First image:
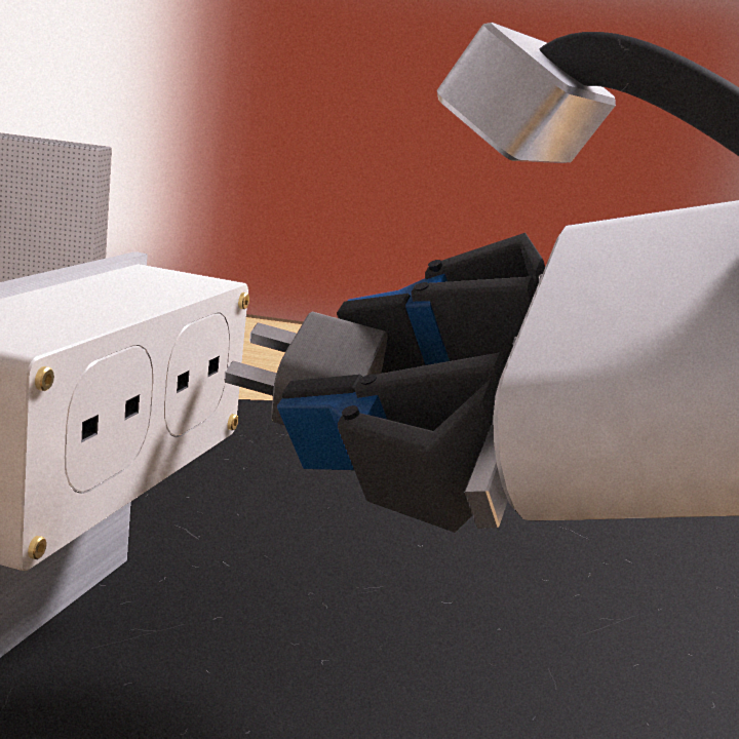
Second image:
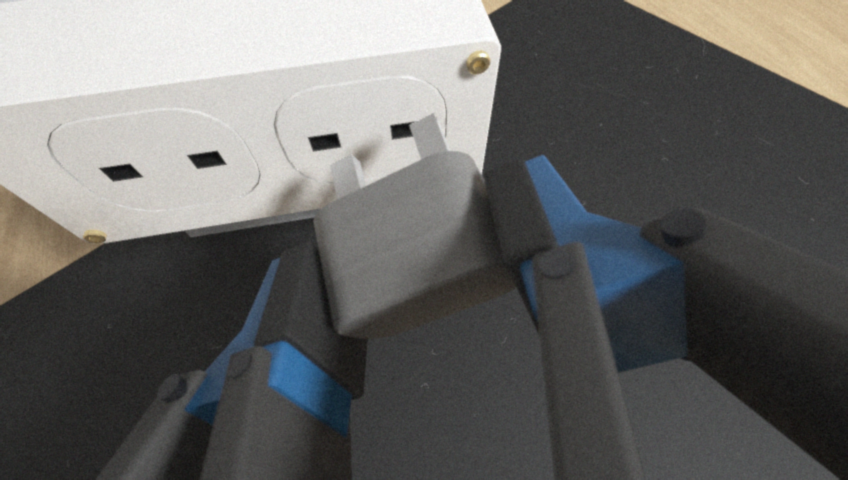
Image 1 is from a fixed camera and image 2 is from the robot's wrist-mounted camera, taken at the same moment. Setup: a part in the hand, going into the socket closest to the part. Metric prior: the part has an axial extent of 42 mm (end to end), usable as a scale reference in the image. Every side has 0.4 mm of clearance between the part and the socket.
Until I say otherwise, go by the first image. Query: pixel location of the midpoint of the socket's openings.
(198, 373)

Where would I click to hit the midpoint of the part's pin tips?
(240, 351)

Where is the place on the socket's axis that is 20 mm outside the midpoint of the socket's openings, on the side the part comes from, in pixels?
(257, 385)

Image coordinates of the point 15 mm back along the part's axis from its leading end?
(285, 363)

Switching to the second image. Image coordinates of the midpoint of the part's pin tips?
(383, 142)

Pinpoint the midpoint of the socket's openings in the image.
(365, 136)

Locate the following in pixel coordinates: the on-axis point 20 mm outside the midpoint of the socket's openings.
(374, 194)

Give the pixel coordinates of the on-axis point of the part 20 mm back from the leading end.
(404, 213)

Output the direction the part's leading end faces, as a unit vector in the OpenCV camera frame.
[-0.27, -0.88, 0.39]

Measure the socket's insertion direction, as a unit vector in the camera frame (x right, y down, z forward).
[-0.18, -0.85, 0.50]

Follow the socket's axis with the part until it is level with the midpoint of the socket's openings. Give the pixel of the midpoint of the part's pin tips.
(377, 109)

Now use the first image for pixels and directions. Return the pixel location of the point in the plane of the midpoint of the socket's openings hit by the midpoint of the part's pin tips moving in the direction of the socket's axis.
(206, 344)

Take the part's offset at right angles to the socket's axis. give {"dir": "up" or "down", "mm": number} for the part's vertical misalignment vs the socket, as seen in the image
{"dir": "up", "mm": 9.5}

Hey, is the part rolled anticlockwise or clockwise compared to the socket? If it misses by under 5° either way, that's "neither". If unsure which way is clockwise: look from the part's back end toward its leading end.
anticlockwise

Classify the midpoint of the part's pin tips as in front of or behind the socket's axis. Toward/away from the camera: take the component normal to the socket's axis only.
behind

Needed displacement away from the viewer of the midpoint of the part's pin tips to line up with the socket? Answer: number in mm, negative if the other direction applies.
-1.7

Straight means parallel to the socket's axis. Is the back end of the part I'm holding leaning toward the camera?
No.

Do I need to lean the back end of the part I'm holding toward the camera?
Yes.

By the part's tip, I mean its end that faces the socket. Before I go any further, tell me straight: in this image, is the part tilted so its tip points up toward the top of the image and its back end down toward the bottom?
Yes

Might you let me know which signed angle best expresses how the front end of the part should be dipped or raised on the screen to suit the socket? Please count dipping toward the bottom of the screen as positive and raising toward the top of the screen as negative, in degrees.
+4°

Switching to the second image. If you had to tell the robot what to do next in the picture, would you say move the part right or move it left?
I'd say move it left.
